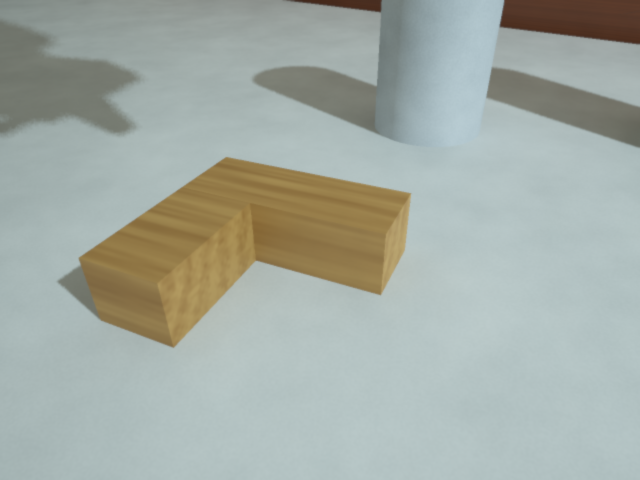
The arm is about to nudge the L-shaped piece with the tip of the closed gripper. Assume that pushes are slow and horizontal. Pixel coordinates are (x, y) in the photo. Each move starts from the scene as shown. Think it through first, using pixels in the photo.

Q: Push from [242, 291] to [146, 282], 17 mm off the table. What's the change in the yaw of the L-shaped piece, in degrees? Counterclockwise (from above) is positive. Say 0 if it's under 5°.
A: Center of mass: [254, 233]
Looking along the push, its line passes 36 mm left of the center of mass.
Pushing on the left turns it clockwise.
Answer: -15

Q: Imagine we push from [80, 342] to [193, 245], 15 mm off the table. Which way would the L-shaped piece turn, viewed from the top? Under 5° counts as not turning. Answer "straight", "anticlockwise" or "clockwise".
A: Center of mass: [254, 233]
Looking along the push, its line passes 12 mm left of the center of mass.
Pushing on the left turns it clockwise.
Answer: clockwise
